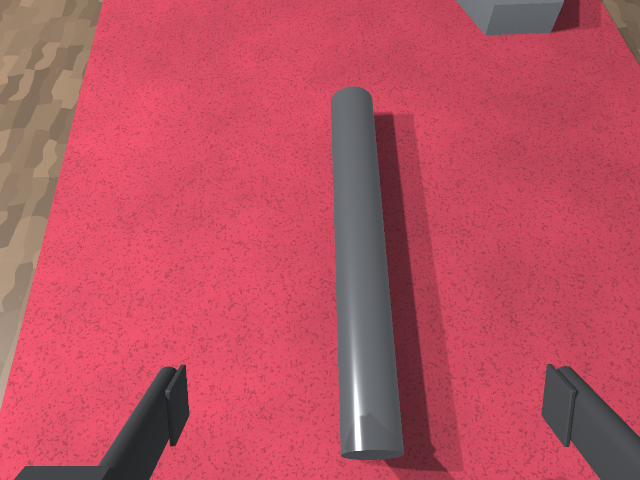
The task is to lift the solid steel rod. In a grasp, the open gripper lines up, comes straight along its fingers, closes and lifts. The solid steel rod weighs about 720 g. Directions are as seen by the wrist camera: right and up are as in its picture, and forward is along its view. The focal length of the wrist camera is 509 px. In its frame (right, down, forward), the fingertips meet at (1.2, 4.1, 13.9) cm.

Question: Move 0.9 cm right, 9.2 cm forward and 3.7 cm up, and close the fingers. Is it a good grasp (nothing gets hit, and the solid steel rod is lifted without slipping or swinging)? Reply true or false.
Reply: false

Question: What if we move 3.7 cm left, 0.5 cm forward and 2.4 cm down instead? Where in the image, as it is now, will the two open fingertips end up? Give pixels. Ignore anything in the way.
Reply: (61, 469) and (403, 470)

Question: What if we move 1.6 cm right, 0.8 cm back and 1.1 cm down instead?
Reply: (241, 442) and (620, 442)

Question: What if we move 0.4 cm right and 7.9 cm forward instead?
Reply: (243, 335) and (471, 335)

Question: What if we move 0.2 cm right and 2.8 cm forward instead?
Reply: (214, 365) and (510, 364)
